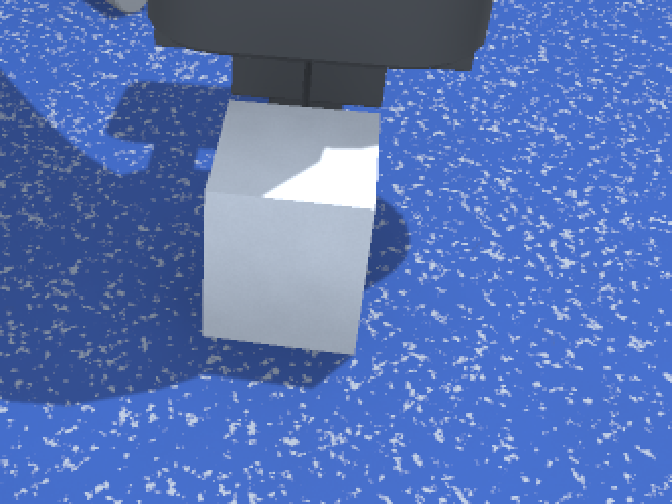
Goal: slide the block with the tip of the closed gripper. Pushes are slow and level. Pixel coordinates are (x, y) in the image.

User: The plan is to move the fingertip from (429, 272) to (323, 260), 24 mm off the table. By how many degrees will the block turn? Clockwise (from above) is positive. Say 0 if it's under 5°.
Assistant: 18
